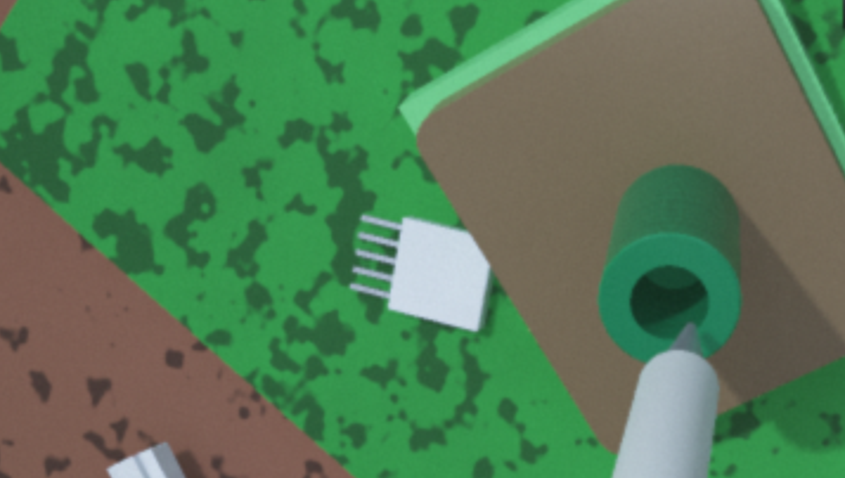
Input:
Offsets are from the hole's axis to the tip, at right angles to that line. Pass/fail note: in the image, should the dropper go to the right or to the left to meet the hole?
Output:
To the left

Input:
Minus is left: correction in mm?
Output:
-3.6 mm

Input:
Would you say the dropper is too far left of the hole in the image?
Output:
No

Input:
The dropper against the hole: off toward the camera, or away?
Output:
away

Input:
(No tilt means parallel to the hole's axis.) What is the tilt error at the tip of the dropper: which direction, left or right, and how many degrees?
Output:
Right, 3.0°

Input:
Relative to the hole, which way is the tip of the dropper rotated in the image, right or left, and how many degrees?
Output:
Right, 3.0 degrees

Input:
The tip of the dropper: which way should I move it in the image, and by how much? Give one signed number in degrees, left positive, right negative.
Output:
3.0°
